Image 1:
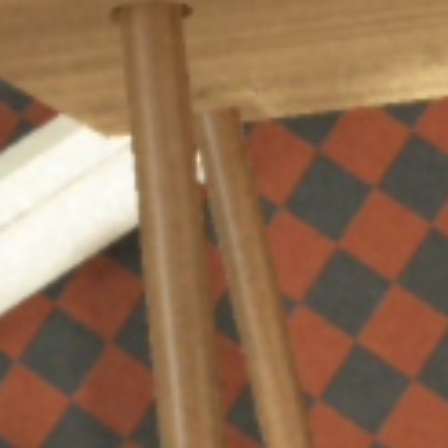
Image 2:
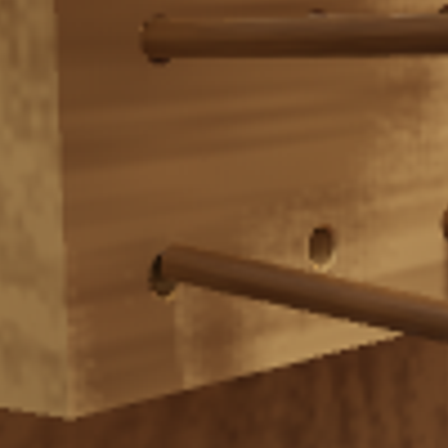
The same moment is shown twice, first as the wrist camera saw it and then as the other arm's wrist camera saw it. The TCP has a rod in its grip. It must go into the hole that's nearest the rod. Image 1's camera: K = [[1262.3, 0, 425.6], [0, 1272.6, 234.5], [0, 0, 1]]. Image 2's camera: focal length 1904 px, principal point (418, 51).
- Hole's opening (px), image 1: (227, 93)
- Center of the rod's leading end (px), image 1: (214, 112)
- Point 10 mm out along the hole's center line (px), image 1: (239, 204)
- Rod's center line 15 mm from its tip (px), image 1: (252, 280)
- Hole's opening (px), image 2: (167, 276)
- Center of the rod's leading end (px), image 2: (173, 261)
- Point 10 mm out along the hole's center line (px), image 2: (231, 282)
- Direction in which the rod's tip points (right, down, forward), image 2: [-0.84, -0.11, 0.54]
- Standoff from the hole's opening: 2.0 mm
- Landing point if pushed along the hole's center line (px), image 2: (160, 260)
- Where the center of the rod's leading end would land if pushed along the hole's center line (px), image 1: (212, 90)
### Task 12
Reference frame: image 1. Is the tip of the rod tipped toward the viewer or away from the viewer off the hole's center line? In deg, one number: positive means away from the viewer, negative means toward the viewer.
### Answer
-5.9
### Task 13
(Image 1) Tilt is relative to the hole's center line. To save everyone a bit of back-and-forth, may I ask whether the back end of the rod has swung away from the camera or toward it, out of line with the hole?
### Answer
Away
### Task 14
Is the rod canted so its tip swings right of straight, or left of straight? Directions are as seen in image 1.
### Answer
Left
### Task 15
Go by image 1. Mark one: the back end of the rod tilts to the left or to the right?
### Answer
right
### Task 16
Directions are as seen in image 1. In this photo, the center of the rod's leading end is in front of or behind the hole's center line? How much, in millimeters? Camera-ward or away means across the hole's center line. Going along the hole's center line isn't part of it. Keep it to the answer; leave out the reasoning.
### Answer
In front, 1.7 mm
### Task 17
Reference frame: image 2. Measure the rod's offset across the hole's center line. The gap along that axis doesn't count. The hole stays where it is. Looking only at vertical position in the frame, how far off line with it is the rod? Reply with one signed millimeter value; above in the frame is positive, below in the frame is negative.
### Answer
+1.6 mm
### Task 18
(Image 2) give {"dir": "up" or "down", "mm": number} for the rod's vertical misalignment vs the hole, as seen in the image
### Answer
{"dir": "up", "mm": 1.6}
